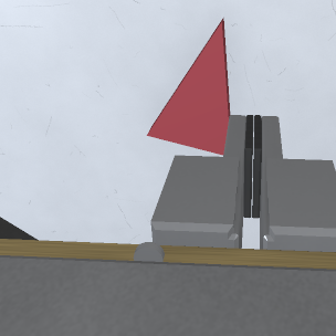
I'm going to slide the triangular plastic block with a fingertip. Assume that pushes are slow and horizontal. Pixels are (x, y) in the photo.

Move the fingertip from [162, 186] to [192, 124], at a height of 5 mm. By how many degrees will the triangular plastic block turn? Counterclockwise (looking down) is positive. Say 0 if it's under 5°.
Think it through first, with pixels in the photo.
In the photo, it goes mostly up.
The center of mass is at [200, 104].
The push's line passes through the center of mass.
Pushing up, through the center of mass, slides it with almost no turn.
Answer: 0
